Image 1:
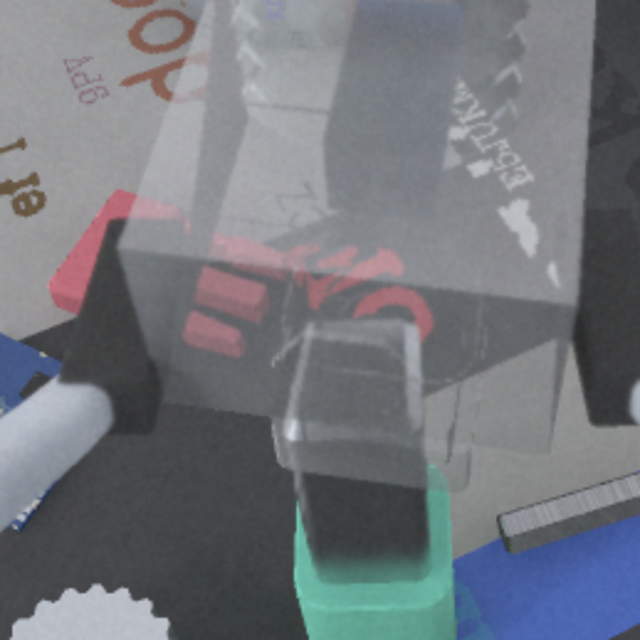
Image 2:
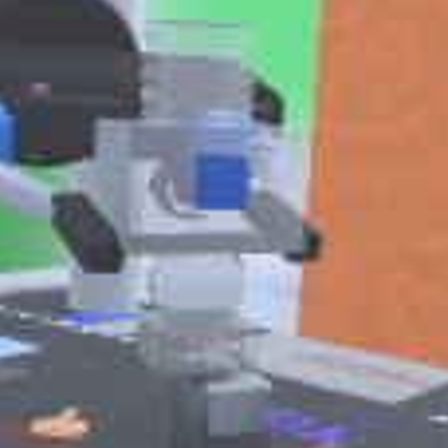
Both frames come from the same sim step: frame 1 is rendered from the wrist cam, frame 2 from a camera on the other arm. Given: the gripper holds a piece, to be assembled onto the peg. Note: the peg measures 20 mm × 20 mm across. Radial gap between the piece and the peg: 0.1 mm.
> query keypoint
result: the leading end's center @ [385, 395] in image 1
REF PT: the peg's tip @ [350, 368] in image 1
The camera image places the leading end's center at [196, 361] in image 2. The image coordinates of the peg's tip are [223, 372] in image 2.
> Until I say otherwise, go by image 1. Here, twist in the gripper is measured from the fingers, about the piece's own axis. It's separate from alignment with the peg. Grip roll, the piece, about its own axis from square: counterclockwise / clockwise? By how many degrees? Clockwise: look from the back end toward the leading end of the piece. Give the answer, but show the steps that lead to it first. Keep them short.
Across its leading end, its midline runs from [294, 382] to [477, 407]
Square in the fingers, that would run from [292, 396] to [478, 393]
So it's rolled about 10° clockwise
=> Clockwise, 10 deg
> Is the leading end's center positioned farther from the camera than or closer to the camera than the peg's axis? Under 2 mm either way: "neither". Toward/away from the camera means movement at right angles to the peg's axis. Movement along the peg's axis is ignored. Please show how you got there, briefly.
Image 1: leading end at [385, 395], peg at [350, 368]
Image 2: leading end at [196, 361], peg at [223, 372]
Let g be the gap along the axis, d the offset away from image 1's camera, and s the offset to the right in image 1
s ≈ 4.4 mm
In image 1 it looks -4.3 mm out along the axis: 0.52 g + 0.85 d - 0.02 s = -4.3
In image 2 it looks 2.6 mm out along the axis: 0.97 g - 0.21 d - 0.14 s = 2.6
Solving: g = 2.0 mm, d = -6.2 mm
=> Closer
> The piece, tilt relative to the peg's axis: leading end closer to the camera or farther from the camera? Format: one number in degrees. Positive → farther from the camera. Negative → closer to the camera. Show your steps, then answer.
If it were straight, the piece would be seen about 30° from end-on
It's seen about 29° from end-on
Its back end leans 30 - 29 = 1° closer to the camera, so its leading end points farther from the camera
=> +1
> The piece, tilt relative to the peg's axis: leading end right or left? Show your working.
Leading end at [385, 395]
50 mm back along its center line: [379, 169]
If it were straight, that would be at [360, 160]
The difference has a component of 17.9 px right
At about 9.19 px/mm, that's 17.9 / 9.19 = 1.9 mm
Its back end leans asin(1.9 / 50) = 2° that way, so its leading end points left
=> Left
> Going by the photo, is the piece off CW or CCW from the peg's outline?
It's off 10° CW.
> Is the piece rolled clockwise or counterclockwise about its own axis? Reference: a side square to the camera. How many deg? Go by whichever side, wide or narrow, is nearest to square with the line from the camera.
Clockwise, 10 deg
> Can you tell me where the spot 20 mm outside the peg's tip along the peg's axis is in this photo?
[338, 288]
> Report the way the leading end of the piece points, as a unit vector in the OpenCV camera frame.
[0.02, 0.67, 0.74]
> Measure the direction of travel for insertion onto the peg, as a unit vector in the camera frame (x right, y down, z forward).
[0.06, 0.68, 0.73]
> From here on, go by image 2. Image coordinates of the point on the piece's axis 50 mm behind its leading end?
[197, 166]
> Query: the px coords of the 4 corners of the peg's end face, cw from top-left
[181, 367], [236, 363], [264, 378], [208, 382]
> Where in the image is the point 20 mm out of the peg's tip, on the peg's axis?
[227, 296]
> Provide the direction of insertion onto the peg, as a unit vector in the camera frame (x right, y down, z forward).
[-0.09, 0.97, 0.21]
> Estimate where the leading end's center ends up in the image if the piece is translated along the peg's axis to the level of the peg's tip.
[196, 368]
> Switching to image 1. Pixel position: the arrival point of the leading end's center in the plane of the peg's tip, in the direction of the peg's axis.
[385, 402]
